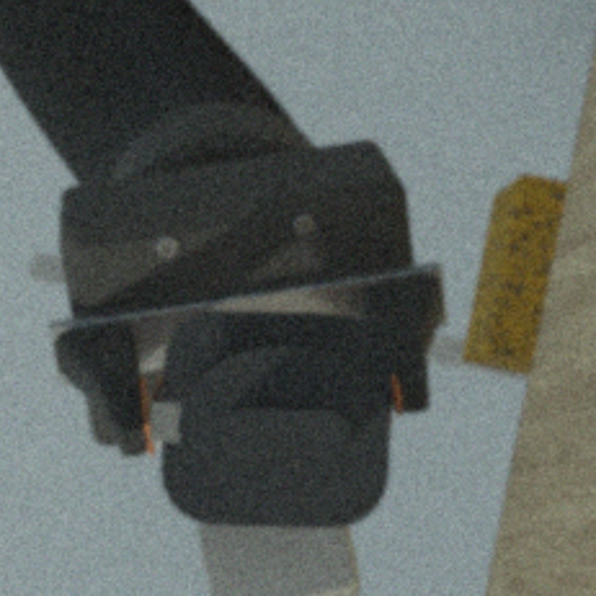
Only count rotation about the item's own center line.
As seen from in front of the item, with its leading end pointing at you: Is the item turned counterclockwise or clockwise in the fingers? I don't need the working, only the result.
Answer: clockwise
